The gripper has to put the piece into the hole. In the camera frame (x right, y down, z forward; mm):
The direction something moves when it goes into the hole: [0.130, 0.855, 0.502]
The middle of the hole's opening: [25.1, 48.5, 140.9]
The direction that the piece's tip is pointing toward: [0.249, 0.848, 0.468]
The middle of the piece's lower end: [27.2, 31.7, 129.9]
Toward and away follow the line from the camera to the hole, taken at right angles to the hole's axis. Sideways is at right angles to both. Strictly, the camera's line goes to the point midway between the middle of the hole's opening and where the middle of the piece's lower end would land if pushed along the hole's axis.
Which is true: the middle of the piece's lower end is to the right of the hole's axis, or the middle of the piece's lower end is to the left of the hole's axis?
right
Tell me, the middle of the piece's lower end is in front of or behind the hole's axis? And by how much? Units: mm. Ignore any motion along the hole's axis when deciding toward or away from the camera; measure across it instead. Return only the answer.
0.3 mm in front
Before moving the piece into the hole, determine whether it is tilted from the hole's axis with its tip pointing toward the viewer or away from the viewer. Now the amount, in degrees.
1° toward
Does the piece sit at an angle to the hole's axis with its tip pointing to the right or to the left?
right
